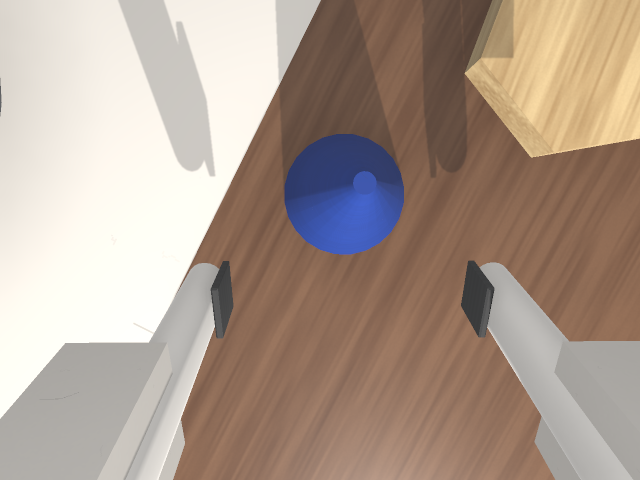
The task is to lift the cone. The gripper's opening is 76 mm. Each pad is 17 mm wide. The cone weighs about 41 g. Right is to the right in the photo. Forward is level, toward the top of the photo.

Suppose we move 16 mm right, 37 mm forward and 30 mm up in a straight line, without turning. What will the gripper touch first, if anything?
Nothing
